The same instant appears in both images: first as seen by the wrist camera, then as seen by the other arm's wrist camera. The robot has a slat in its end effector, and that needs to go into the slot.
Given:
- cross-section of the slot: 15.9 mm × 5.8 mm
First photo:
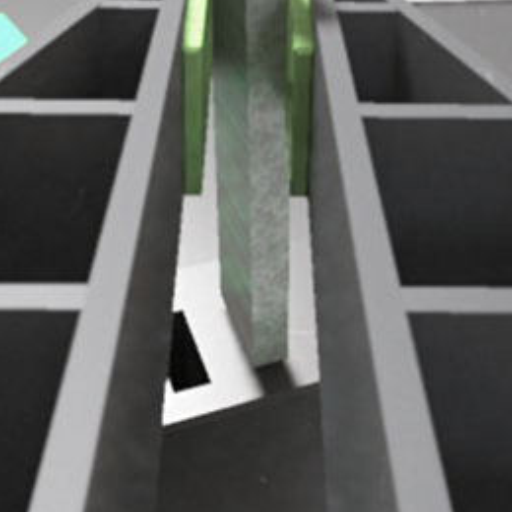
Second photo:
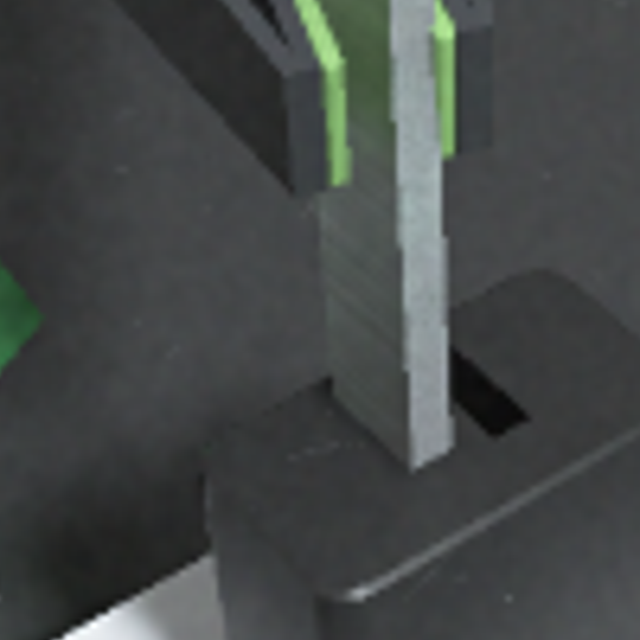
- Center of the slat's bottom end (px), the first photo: (253, 325)
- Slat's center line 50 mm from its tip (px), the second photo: (371, 85)
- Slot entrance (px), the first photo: (178, 349)
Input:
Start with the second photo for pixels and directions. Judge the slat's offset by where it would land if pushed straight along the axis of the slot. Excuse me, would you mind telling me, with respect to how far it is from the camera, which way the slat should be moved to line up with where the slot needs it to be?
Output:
Farther from the camera
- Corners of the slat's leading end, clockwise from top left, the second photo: (333, 397), (370, 377), (450, 449), (413, 471)
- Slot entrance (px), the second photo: (472, 390)
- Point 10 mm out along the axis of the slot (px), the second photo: (471, 330)
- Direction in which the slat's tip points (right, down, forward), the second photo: [0.00, 0.68, 0.74]
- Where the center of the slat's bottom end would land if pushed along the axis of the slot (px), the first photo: (253, 332)
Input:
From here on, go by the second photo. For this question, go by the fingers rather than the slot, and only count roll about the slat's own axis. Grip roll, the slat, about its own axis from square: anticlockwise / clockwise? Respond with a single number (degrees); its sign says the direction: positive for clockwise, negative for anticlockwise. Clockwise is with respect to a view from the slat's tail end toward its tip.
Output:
-19
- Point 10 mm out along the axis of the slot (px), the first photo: (175, 299)
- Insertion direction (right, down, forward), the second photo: [-0.01, 0.67, 0.74]
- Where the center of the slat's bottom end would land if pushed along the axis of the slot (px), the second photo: (391, 431)
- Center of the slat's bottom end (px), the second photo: (391, 423)
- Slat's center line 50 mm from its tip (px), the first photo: (248, 43)
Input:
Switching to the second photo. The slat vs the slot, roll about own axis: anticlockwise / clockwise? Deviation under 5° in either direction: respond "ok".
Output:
ok
